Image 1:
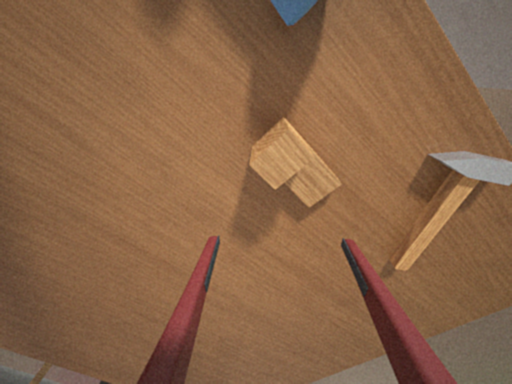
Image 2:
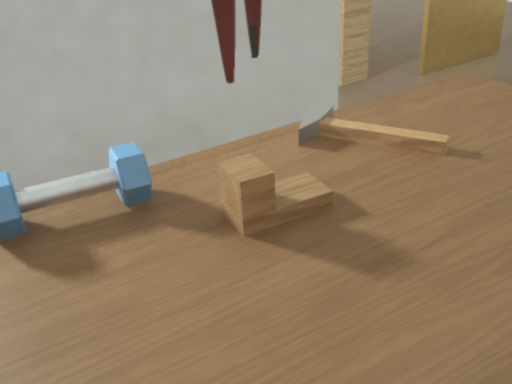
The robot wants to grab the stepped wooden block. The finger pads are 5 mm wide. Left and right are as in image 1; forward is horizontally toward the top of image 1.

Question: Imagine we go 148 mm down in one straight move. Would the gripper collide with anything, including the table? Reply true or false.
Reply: true
